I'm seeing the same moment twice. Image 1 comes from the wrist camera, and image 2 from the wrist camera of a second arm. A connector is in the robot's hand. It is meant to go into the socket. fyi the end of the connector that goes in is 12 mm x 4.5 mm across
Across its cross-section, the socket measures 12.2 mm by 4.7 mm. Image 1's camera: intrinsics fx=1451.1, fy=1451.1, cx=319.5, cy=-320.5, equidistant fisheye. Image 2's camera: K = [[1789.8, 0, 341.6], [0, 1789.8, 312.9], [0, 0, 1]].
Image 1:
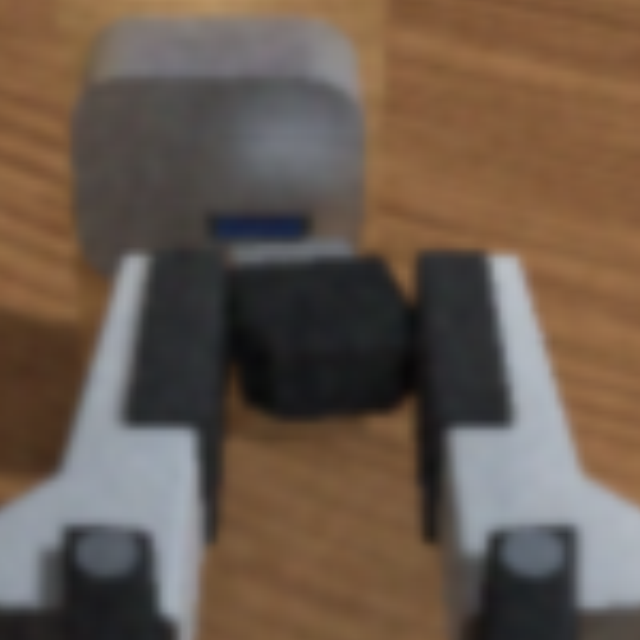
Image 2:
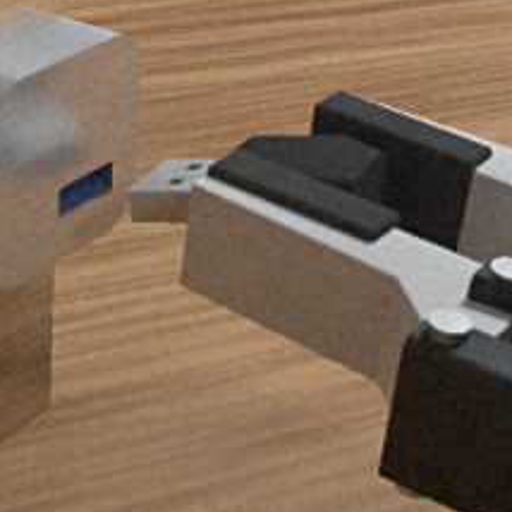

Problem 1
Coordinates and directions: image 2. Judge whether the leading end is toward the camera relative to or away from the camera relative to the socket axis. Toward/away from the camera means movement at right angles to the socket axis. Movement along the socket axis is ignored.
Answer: Away

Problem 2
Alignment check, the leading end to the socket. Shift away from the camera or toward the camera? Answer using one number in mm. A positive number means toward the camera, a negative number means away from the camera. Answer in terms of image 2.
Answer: 2.5

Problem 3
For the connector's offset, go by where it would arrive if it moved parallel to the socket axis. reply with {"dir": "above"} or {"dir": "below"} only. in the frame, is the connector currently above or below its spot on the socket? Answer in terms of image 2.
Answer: {"dir": "above"}

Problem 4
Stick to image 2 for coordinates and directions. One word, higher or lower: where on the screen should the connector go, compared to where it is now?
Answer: lower

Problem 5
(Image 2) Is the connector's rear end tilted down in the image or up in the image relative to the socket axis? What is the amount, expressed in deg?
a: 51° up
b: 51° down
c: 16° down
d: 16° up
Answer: d

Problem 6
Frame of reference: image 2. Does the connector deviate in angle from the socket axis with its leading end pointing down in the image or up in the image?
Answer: Down

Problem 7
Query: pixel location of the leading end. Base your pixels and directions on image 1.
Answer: (290, 260)

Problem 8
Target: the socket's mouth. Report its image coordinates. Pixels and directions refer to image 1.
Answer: (258, 230)

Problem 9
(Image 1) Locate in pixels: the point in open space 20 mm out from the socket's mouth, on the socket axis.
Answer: (257, 339)

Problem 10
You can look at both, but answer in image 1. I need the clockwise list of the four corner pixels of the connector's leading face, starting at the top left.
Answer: (234, 245), (345, 237), (346, 275), (235, 283)

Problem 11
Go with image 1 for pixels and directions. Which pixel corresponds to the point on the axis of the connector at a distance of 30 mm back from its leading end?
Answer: (337, 379)

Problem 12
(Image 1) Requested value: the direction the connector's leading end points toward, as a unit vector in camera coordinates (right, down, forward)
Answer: [-0.15, 0.03, 0.99]

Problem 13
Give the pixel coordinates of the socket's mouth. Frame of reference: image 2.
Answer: (86, 190)

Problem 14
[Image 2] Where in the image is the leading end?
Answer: (149, 190)

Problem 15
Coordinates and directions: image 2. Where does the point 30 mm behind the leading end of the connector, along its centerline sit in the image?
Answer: (363, 191)

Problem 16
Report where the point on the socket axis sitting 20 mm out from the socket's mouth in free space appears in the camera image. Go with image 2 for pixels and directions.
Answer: (216, 234)

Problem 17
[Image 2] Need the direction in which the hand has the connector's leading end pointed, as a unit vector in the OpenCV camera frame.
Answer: [-0.93, -0.03, 0.37]

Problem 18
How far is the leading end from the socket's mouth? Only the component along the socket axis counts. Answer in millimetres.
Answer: 7.5 mm

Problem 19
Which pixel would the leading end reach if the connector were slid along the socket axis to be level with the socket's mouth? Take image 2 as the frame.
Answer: (101, 174)

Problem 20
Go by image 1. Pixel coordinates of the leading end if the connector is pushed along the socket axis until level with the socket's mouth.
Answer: (289, 222)
